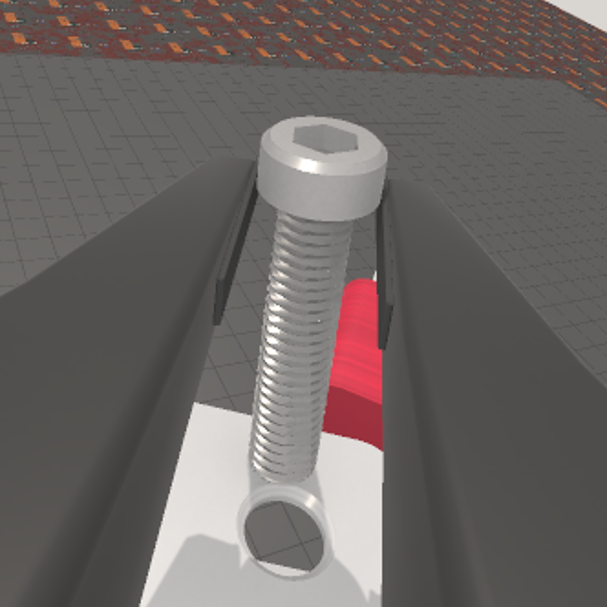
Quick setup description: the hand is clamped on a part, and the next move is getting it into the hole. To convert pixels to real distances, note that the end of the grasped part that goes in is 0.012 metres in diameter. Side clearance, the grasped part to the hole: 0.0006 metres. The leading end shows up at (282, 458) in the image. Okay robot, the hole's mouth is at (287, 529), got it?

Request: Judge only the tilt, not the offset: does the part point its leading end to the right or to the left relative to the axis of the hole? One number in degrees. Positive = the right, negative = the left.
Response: 9

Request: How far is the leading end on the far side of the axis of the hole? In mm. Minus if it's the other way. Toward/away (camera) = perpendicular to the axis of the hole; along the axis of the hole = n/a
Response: 11

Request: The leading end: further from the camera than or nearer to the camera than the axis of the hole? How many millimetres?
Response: 11 mm further

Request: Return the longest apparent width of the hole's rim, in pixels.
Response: 87

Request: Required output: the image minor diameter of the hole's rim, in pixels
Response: 73

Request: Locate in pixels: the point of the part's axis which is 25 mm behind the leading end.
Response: (298, 335)

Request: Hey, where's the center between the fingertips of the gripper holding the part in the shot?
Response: (319, 184)

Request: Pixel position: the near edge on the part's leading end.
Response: (272, 485)

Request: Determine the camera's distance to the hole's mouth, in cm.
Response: 13.9 cm

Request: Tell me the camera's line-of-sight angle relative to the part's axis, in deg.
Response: 44

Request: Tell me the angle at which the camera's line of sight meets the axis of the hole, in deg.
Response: 40

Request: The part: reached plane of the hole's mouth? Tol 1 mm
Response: Yes

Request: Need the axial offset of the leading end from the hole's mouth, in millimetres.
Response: 1

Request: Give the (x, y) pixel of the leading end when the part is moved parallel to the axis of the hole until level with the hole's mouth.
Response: (280, 462)

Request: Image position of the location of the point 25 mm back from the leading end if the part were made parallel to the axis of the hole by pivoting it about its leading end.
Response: (321, 343)
